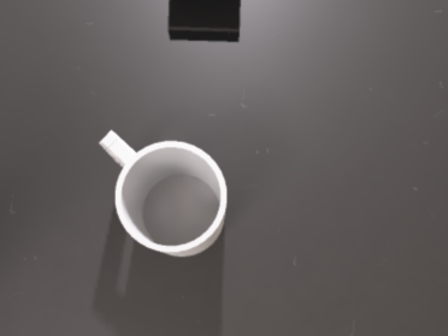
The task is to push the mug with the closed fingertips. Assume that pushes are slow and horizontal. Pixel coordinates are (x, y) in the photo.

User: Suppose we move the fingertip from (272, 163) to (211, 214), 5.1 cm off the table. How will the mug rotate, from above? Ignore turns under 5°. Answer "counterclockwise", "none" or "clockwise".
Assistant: clockwise
